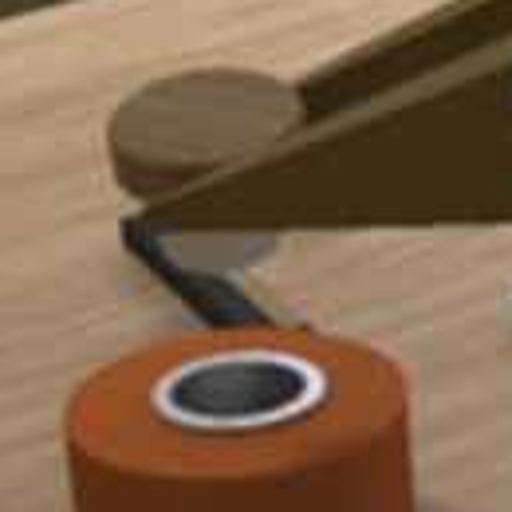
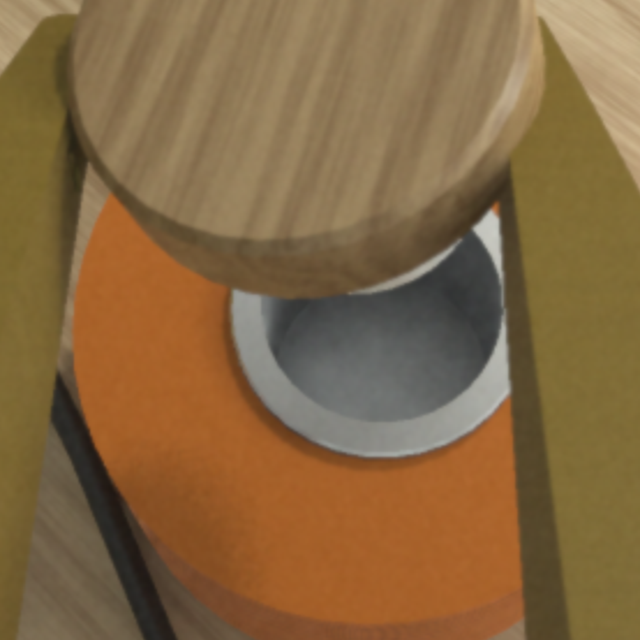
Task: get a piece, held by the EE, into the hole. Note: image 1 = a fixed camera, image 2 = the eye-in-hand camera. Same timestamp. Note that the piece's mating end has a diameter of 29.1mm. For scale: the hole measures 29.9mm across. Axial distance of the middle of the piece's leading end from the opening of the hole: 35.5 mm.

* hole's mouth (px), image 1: (238, 388)
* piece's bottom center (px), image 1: (222, 239)
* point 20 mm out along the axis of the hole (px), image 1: (230, 303)
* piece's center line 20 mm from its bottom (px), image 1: (210, 158)
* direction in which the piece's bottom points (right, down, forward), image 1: [0.08, 0.84, 0.54]
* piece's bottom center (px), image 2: (363, 176)
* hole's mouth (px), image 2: (382, 300)
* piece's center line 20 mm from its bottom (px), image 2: (319, 83)
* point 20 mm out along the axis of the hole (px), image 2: (383, 236)
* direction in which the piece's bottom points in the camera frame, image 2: [0.19, 0.52, 0.83]
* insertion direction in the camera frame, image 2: [0.00, 0.53, 0.85]
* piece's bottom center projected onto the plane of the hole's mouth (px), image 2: (364, 301)
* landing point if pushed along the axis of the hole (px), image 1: (236, 392)
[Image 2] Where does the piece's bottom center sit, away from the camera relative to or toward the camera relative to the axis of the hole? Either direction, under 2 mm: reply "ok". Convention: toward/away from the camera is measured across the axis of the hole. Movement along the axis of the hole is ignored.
ok
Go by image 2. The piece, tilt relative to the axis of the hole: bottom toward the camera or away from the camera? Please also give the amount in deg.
away, 0.4°
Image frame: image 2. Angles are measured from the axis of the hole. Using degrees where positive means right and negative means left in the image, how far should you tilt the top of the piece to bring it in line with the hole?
11.0°
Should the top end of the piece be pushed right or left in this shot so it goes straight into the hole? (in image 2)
Right.
